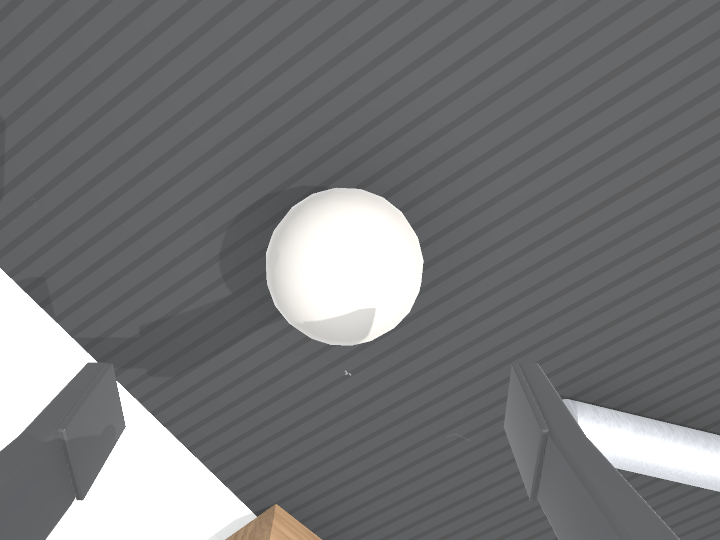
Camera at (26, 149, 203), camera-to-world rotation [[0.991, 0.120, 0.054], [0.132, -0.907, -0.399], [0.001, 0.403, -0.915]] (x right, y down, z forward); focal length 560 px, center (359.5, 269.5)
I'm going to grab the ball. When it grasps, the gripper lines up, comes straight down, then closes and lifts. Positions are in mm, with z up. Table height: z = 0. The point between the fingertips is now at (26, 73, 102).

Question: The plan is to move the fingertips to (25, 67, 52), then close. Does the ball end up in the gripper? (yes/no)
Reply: no

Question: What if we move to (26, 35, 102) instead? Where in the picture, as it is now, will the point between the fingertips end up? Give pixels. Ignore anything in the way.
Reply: (298, 521)

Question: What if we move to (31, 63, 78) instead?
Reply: (333, 375)
